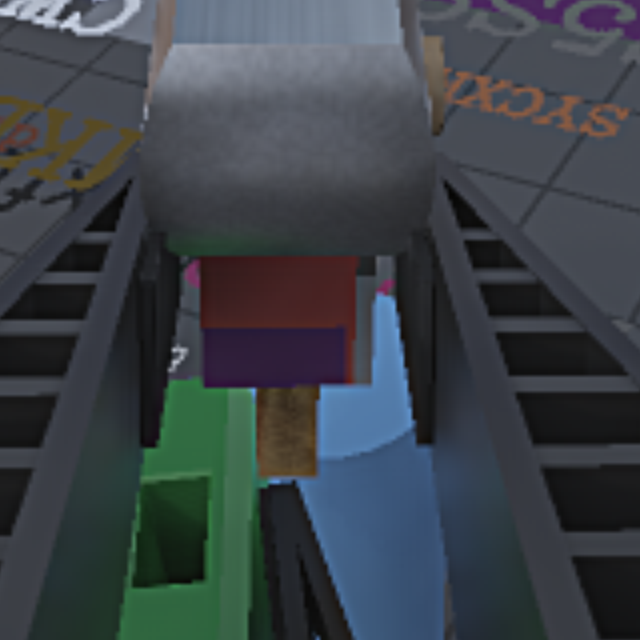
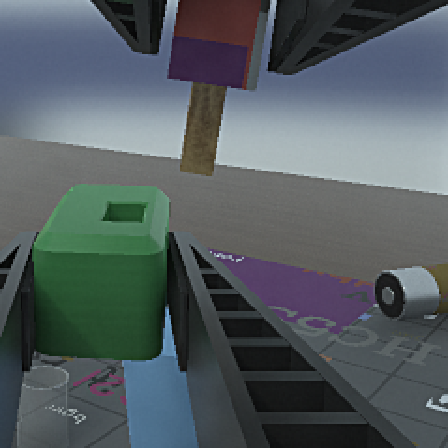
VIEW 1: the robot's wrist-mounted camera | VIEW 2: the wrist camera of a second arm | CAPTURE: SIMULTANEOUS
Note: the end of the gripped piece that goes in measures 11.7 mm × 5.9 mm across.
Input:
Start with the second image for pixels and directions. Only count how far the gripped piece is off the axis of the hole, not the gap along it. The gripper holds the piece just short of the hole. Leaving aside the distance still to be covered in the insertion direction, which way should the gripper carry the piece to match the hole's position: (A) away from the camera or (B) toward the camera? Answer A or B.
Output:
B
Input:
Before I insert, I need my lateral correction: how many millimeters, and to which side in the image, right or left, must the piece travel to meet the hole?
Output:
13.0 mm, left
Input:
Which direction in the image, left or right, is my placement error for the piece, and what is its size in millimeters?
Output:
Right, 13.0 mm
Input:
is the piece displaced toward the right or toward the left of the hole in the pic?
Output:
toward the right
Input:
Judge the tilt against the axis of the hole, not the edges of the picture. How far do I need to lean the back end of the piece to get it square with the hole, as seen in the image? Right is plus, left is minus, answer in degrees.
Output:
-8°
